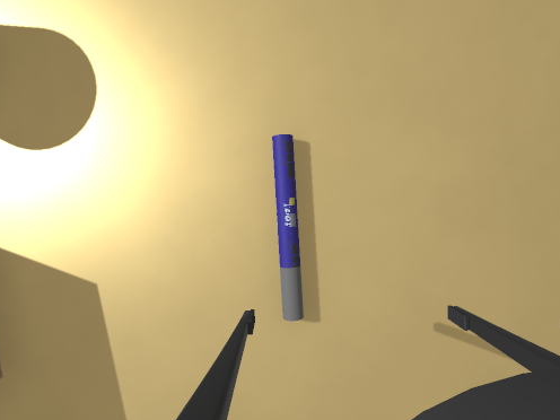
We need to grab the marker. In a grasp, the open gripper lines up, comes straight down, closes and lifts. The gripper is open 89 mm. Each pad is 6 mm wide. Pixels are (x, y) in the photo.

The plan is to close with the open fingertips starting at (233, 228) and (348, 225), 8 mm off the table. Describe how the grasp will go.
It's held firmly, and lifts cleanly.
